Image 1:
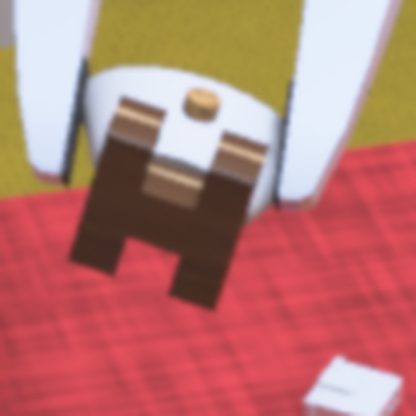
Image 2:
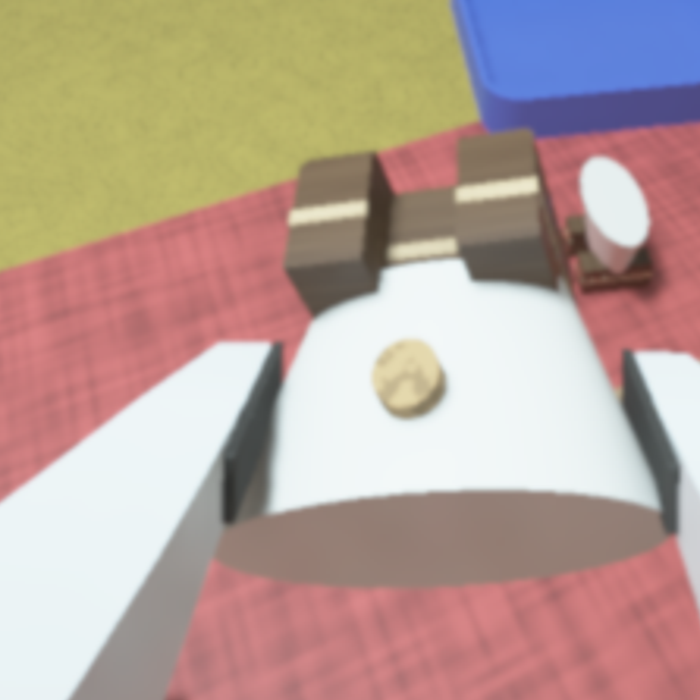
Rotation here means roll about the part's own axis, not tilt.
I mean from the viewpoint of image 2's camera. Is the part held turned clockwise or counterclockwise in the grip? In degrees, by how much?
counterclockwise, 14°

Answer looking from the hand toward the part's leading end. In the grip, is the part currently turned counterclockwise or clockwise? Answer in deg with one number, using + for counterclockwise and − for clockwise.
14

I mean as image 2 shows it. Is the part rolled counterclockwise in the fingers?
yes

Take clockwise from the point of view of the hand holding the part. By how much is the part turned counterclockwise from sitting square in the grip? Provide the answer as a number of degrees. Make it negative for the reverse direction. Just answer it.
14
